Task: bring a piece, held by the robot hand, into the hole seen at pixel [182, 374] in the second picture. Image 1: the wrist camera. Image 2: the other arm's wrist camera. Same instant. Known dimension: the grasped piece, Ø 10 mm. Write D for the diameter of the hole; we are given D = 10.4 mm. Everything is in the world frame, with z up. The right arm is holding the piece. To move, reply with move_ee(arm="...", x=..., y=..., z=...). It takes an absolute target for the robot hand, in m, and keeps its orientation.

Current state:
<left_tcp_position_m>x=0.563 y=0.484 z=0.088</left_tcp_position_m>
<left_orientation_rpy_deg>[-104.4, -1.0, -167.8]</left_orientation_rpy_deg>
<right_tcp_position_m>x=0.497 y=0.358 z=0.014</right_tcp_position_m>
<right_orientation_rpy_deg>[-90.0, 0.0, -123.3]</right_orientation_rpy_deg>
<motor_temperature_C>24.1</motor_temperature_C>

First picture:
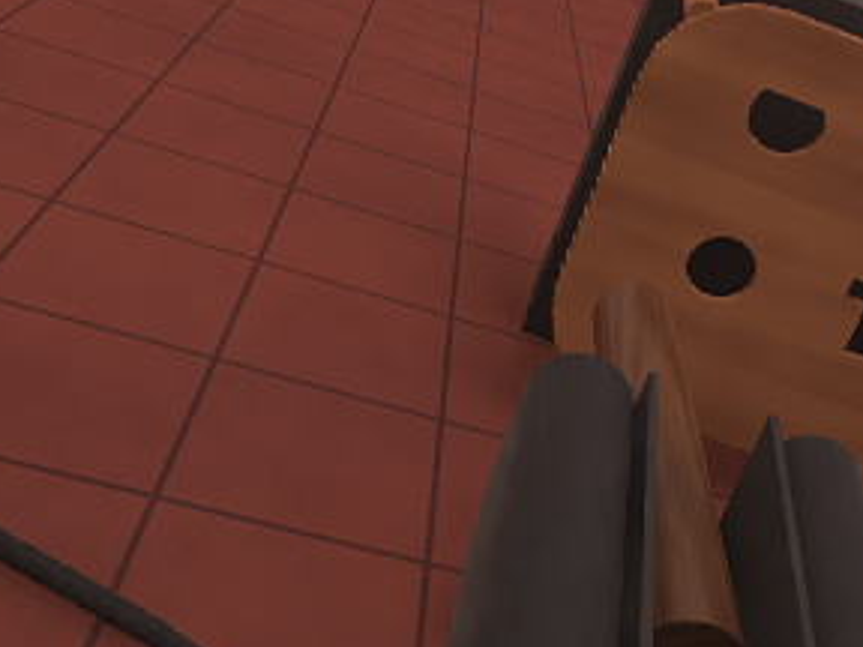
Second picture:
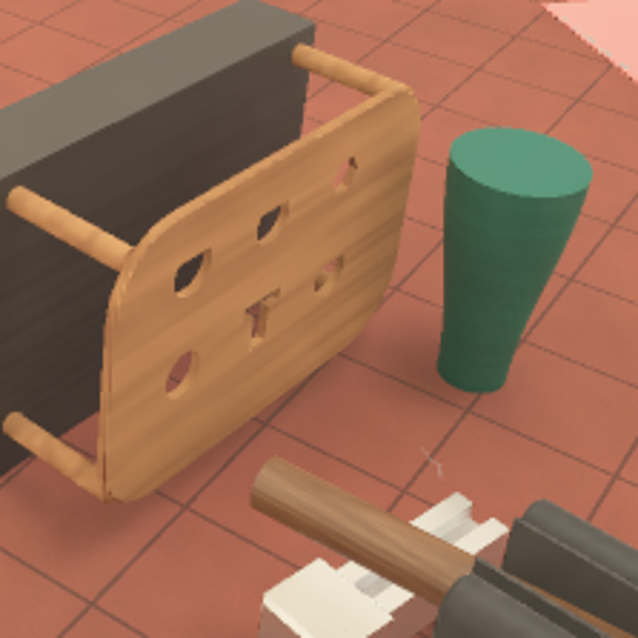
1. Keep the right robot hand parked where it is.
move_ee(arm="right", x=0.497, y=0.358, z=0.014)
